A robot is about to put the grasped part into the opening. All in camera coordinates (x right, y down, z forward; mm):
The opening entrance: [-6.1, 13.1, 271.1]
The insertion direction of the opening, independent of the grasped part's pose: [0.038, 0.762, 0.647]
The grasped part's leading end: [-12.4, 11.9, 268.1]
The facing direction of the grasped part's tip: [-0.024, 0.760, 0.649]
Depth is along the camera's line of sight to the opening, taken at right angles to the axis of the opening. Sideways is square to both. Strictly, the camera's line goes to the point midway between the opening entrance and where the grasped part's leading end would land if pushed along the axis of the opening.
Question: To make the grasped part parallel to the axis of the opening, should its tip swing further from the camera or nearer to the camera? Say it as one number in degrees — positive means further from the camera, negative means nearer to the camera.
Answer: 0

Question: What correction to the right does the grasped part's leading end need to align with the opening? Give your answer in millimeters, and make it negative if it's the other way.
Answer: +6.3

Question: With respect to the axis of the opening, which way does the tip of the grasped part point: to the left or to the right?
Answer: left

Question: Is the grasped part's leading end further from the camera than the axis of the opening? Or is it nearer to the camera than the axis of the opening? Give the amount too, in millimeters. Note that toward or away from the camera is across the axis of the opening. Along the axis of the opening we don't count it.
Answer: nearer, 1.0 mm
